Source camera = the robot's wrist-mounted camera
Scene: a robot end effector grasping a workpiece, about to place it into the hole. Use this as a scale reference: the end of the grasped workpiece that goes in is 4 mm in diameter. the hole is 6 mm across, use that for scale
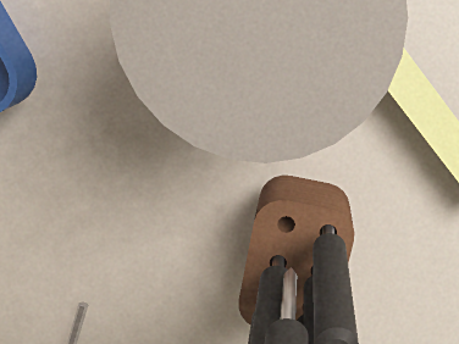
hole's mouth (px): (286, 224)
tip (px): (290, 268)
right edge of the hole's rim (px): (295, 225)
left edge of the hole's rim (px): (277, 223)
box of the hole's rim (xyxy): [277, 216, 295, 232]
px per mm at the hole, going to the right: 3.0
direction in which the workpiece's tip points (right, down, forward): [-0.03, -0.33, 0.94]
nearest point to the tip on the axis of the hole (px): (283, 255)
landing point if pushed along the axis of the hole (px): (292, 236)
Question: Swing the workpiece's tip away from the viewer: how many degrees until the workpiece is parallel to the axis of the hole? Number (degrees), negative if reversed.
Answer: 0
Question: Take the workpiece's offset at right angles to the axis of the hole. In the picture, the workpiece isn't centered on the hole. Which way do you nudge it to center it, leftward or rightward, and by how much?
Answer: Leftward, 2.4 mm
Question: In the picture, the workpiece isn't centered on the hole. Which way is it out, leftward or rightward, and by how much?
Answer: Rightward, 2.4 mm
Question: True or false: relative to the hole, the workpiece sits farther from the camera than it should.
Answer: True
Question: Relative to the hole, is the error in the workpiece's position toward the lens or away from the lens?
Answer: Away from the lens
